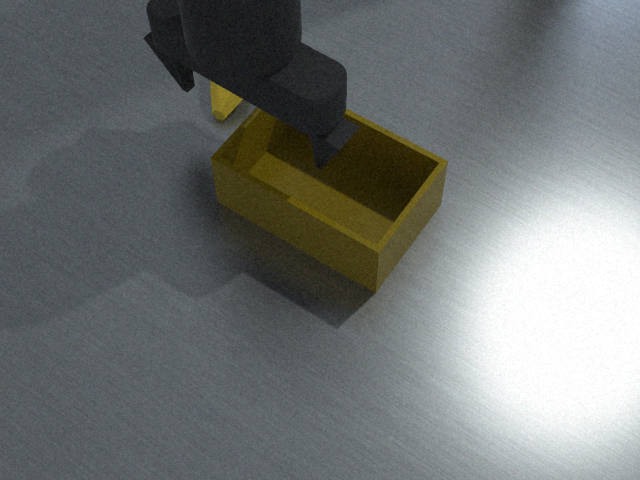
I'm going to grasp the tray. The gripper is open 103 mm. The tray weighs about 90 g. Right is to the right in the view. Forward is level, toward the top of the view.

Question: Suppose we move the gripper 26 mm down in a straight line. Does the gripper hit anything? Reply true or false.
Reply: false
